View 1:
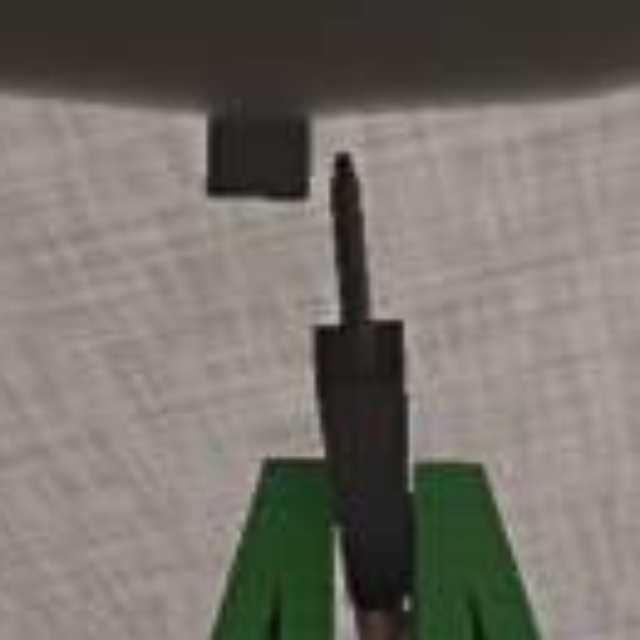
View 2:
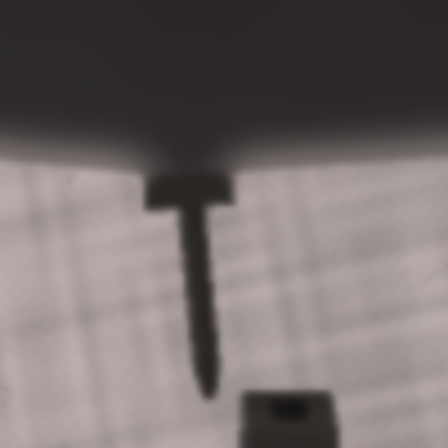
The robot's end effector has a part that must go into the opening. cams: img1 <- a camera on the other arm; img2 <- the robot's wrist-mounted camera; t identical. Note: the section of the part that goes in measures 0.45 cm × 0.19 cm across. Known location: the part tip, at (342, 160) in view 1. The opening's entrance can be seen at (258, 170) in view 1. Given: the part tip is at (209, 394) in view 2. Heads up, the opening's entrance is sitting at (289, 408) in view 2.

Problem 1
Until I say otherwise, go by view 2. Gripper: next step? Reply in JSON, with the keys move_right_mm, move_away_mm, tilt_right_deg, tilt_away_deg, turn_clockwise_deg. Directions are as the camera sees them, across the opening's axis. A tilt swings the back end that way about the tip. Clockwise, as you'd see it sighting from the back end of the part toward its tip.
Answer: {"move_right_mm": 5.3, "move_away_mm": -1.9, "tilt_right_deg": 6, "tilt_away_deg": 0, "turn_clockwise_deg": 0}
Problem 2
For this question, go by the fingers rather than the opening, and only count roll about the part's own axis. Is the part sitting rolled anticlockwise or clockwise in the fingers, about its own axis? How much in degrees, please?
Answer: Unclear from this view: somewhere between 20 degrees clockwise and 11 degrees anticlockwise. I'd look again from closer, or from another side.
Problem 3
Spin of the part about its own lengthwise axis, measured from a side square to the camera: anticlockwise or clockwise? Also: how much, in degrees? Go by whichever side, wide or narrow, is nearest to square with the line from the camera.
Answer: Unclear from this view: probably between 14 degrees clockwise and 18 degrees anticlockwise. I'd look again from closer, or from another side.
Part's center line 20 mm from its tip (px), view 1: (366, 435)
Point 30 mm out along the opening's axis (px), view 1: (249, 576)
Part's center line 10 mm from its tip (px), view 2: (195, 249)
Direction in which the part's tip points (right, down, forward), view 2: [0.11, 0.96, 0.27]
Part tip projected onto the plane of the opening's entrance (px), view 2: (209, 397)
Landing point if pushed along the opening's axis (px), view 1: (342, 157)
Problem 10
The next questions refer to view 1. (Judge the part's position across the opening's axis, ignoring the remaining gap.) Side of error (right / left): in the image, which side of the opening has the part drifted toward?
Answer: Right
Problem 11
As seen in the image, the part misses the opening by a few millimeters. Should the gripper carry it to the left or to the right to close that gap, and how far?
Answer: To the left, 5.2 mm
